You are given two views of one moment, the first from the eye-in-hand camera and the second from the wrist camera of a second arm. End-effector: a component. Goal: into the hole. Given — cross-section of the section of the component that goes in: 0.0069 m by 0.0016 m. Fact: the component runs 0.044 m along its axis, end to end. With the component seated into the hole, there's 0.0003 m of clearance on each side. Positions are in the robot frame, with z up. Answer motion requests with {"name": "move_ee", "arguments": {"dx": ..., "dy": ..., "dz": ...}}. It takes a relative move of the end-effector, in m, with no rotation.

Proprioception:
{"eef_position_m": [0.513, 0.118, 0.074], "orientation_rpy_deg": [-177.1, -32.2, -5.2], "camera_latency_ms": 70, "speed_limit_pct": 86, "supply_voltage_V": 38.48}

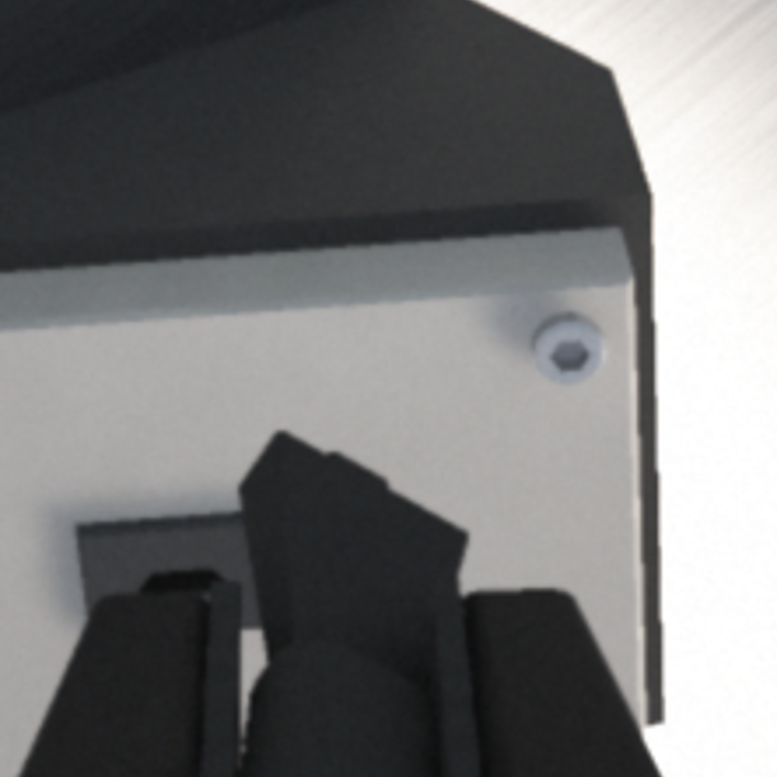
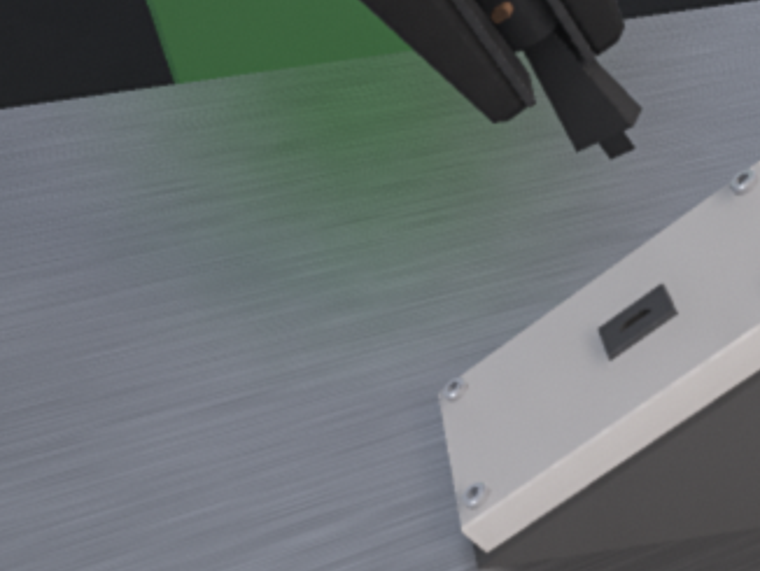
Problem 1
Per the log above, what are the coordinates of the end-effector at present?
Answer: [0.513, 0.118, 0.074]
